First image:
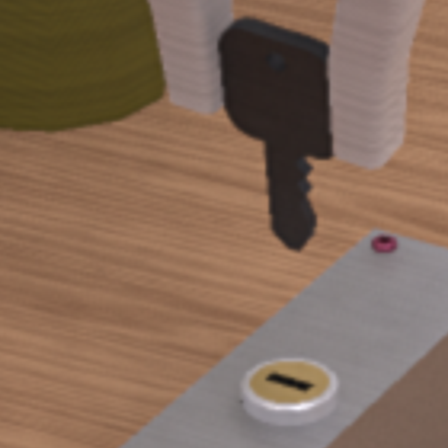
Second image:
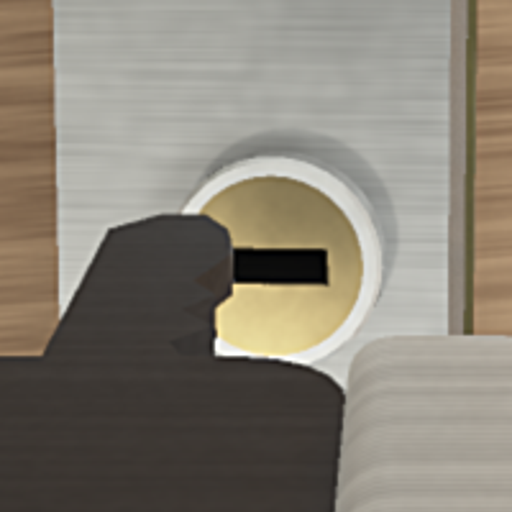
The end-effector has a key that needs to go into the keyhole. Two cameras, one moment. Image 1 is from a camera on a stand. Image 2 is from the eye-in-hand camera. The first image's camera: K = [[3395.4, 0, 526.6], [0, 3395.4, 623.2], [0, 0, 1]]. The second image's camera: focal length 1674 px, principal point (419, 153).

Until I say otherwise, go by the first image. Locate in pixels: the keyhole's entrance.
(289, 382)
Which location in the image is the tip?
(296, 246)
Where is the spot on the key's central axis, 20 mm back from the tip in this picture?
(289, 160)
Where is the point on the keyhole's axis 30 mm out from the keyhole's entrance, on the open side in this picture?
(284, 241)
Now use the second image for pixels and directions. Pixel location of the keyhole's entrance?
(272, 266)
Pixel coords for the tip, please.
(185, 232)
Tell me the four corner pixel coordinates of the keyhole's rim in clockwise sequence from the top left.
(216, 246), (328, 248), (328, 285), (216, 283)
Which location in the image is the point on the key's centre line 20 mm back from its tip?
(135, 358)
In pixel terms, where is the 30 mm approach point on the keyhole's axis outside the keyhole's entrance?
(198, 357)
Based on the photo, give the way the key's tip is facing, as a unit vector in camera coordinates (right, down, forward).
[0.00, -0.29, 0.96]
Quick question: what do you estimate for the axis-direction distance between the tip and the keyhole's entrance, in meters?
0.0249
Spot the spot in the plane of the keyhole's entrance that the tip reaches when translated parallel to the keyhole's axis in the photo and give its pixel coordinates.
(249, 179)
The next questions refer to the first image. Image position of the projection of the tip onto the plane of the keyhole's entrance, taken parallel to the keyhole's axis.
(300, 362)
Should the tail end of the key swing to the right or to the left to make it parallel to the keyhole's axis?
right
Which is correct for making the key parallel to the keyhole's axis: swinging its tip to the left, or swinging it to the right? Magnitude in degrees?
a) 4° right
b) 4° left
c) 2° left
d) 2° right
c
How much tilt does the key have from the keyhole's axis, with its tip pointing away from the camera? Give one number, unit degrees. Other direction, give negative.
10
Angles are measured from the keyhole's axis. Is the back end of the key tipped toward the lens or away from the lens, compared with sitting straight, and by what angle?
Toward the lens, 10°
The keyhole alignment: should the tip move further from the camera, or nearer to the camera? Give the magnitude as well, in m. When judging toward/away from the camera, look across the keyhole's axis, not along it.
0.0070 m nearer
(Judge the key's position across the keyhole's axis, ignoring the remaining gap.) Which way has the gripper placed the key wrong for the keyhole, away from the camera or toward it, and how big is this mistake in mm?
Away from the camera, 7.0 mm.
